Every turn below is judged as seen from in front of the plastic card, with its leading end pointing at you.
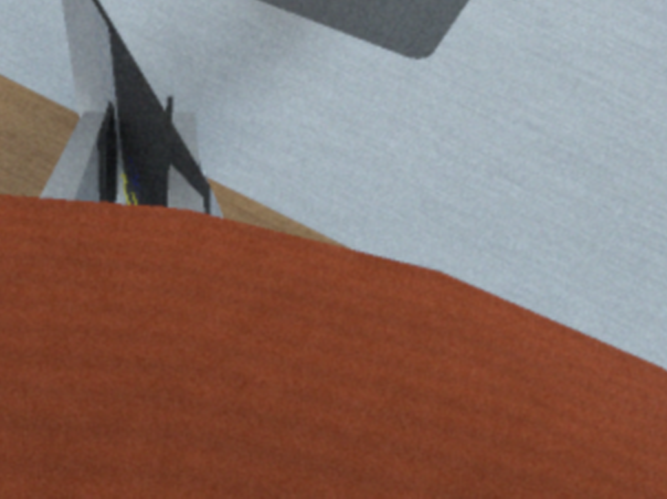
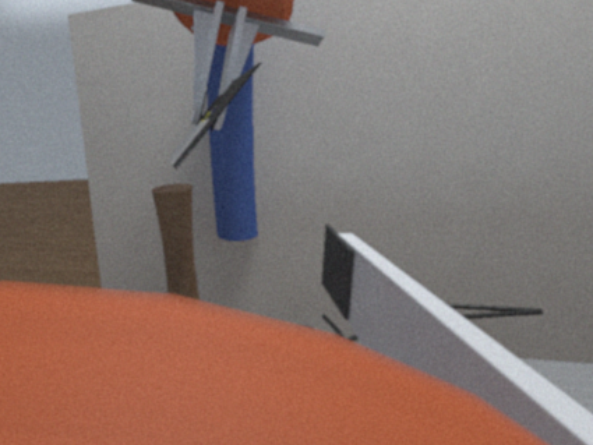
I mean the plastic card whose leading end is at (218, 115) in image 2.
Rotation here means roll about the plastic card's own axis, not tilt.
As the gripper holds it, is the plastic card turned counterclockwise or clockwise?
Clockwise
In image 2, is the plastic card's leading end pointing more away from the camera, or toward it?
Toward
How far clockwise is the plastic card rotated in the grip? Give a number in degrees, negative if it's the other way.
25
